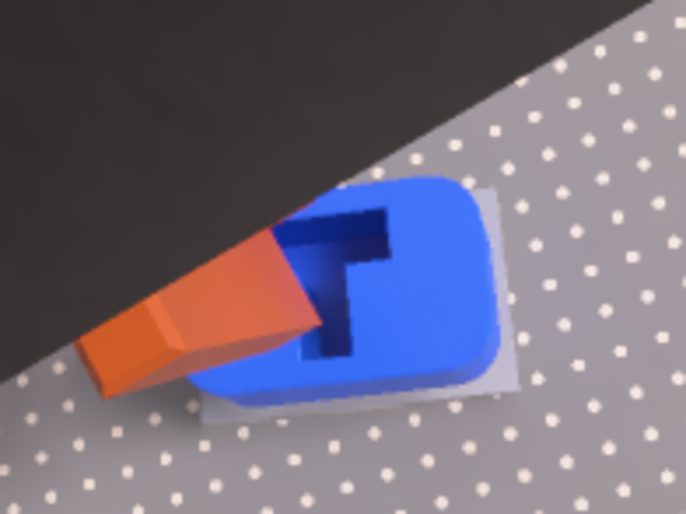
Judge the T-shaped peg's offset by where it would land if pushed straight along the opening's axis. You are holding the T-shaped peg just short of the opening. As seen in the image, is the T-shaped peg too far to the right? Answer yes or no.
No
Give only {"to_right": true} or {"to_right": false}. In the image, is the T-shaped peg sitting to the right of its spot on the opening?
{"to_right": false}
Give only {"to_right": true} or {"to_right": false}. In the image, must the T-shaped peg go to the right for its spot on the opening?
{"to_right": true}
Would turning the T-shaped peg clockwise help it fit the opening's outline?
Yes.
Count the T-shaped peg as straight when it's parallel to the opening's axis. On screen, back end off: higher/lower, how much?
Lower, 10°
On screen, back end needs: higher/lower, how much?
Higher, 10°
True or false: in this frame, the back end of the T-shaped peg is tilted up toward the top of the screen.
False
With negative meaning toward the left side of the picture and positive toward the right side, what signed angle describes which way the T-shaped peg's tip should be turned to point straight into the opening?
+4°
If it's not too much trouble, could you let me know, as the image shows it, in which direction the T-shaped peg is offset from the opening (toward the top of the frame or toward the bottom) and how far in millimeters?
Toward the bottom of the frame, 4.0 mm
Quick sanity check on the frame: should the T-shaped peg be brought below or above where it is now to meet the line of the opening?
Above
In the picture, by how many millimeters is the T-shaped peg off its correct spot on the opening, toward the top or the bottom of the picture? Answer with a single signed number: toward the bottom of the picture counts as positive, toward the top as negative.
+4.0 mm
